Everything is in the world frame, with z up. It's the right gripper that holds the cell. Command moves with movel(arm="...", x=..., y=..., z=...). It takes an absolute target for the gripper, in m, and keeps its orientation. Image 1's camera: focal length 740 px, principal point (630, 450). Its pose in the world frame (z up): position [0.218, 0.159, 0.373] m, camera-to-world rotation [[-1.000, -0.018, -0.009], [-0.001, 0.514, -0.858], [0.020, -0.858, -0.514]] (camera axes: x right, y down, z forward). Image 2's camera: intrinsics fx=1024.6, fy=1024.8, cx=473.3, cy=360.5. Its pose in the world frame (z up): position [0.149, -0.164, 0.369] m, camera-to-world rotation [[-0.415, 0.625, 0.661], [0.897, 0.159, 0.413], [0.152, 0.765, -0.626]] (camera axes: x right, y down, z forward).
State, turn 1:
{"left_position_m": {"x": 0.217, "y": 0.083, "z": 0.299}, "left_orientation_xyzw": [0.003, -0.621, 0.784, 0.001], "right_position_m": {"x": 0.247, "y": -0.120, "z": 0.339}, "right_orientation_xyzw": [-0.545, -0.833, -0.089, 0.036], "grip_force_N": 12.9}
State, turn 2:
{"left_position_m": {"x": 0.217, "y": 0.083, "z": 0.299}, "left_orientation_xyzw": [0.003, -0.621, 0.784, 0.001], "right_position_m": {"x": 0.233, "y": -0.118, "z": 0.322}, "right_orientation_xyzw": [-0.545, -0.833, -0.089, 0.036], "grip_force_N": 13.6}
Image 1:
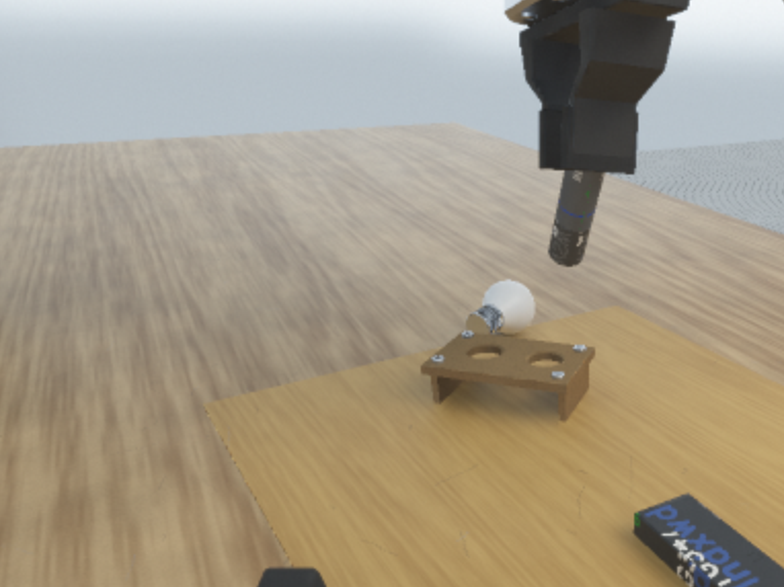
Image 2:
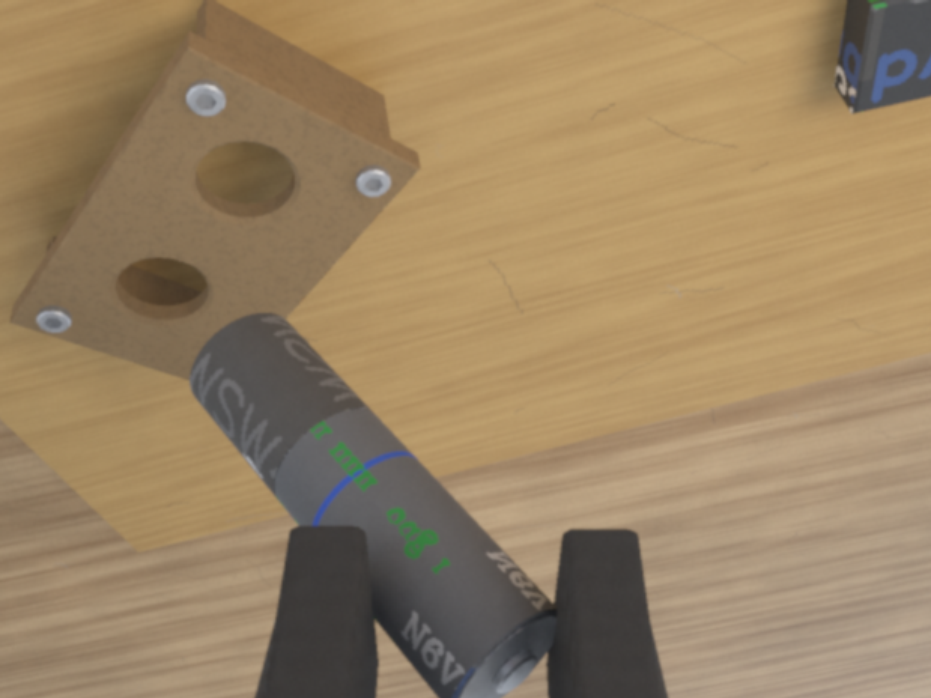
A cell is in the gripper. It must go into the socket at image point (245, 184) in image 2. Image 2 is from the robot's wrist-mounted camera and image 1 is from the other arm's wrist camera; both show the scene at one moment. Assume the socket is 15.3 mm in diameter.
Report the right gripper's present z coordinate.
0.322
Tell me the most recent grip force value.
13.6 N
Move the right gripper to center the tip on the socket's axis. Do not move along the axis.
movel(arm="right", x=0.243, y=-0.114, z=0.322)
